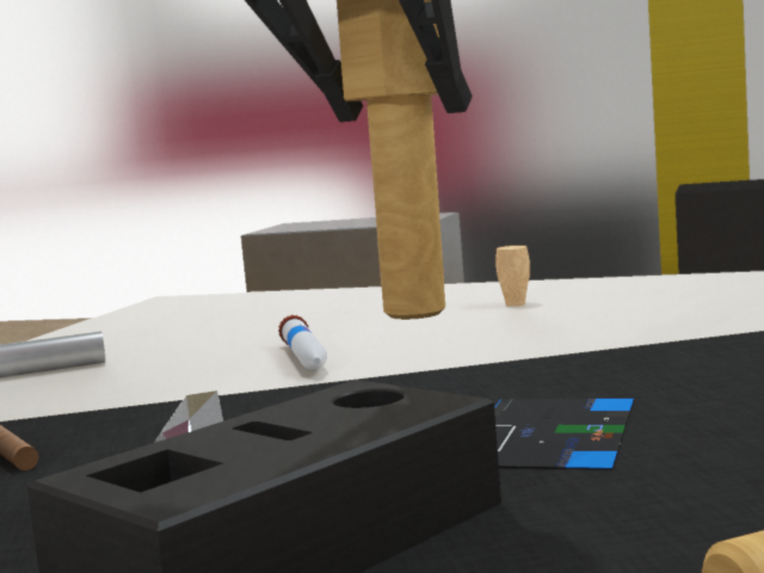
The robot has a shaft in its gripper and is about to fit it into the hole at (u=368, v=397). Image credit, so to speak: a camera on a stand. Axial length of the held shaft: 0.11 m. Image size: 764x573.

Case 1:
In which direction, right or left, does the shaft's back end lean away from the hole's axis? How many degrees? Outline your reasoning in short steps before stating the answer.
Leading end at [414, 314]
50 mm back along its center line: [404, 167]
If it were straight, that would be at [402, 168]
The difference has a component of 1.3 px right
At about 2.99 px/mm, that's 1.3 / 2.99 = 0.4 mm
Its back end leans asin(0.4 / 50) = 0° that way
Answer: 0°

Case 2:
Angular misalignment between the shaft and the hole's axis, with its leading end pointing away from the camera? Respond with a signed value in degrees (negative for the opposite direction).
0

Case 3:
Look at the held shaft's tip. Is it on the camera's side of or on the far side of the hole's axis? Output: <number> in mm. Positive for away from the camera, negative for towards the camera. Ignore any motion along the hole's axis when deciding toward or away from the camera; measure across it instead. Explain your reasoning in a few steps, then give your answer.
Leading end at [414, 314], hole at [368, 397]
Gap along the axis ≈ 19.3 mm
Pushed straight in, it lands at [419, 369]
Its miss has a component of 23.7 px away from the camera
Scale that way ≈ 0.71 px/mm
Offset = 23.7 / 0.71 = 33.4 mm
Answer: 33.4

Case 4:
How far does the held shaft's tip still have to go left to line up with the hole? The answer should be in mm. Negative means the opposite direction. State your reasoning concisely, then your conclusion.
Leading end at [414, 314], hole at [368, 397]
Gap along the axis ≈ 19.3 mm
Pushed straight in, it lands at [419, 369]
Its miss has a component of 53.1 px right
Scale that way ≈ 3.04 px/mm
Offset = 53.1 / 3.04 = 17.5 mm
Answer: 17.5
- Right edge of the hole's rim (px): [403, 394]
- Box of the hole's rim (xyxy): [333, 389, 403, 407]
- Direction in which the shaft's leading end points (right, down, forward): [0.08, 0.99, 0.15]
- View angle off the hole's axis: 76°
